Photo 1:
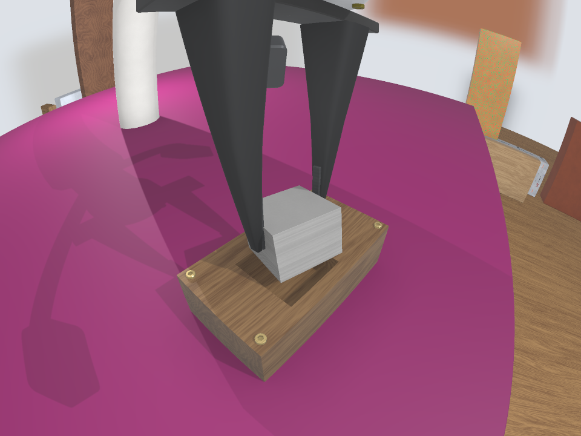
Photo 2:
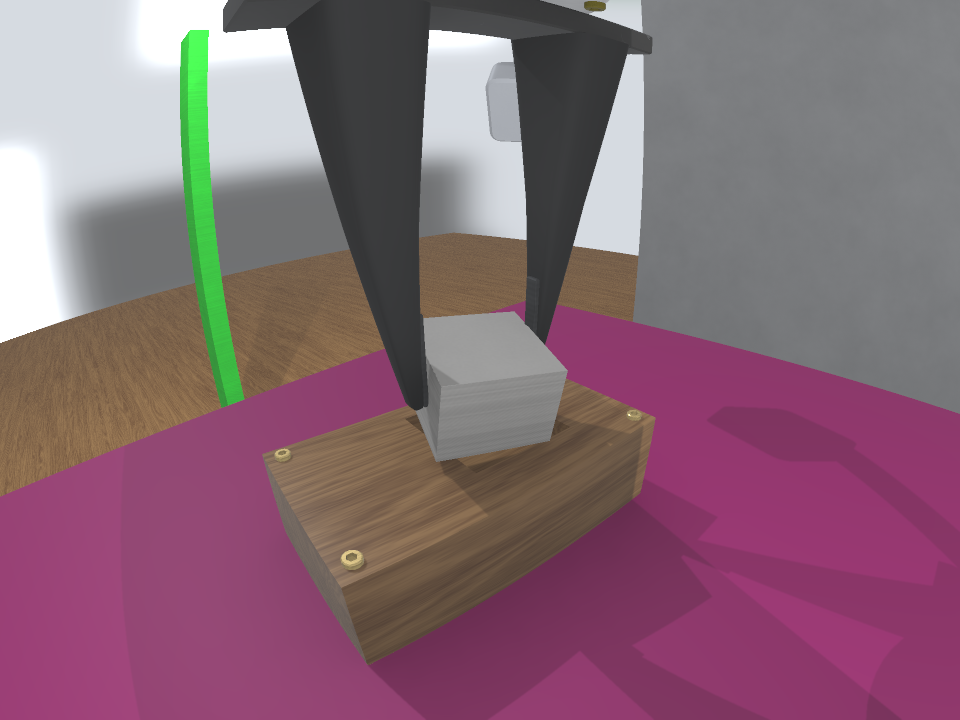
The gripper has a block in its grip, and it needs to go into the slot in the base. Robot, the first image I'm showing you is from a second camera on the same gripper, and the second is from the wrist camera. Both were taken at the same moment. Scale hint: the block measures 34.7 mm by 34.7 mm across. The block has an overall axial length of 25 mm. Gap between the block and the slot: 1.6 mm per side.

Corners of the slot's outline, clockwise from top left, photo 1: (235, 264), (284, 229), (338, 261), (291, 306)
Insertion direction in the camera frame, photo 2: [0.01, 0.92, 0.38]
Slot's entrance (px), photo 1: (287, 263)
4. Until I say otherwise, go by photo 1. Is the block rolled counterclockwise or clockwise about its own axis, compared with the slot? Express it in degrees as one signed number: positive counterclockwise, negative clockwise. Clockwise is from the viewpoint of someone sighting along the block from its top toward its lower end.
-17
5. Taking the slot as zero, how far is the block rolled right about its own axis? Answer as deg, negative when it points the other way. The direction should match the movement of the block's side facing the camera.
-17
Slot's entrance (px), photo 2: (486, 423)
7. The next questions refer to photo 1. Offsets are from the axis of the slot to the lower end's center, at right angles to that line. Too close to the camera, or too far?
Too far.
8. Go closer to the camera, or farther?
Closer.
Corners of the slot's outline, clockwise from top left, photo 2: (404, 418), (493, 387), (570, 427), (475, 473)
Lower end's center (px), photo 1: (293, 250)
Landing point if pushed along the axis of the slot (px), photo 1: (293, 257)
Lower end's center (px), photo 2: (474, 413)
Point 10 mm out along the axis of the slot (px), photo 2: (486, 395)
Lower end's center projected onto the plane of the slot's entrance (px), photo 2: (474, 429)
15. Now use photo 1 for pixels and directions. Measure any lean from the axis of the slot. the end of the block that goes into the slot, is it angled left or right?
right
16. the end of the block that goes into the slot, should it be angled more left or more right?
left
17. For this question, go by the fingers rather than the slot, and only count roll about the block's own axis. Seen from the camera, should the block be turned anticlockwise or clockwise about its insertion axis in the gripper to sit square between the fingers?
Anticlockwise
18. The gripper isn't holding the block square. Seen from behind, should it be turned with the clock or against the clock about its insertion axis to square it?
It should be turned against the clock.
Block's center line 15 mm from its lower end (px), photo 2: (479, 373)
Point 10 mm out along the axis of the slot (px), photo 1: (288, 249)
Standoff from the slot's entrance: 6 mm
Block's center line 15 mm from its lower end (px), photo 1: (290, 225)
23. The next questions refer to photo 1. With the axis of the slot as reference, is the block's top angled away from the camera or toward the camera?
Away
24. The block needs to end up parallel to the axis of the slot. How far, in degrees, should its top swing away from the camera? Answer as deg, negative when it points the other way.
-8
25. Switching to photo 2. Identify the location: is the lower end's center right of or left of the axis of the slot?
Left
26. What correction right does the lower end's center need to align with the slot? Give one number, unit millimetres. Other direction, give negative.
4
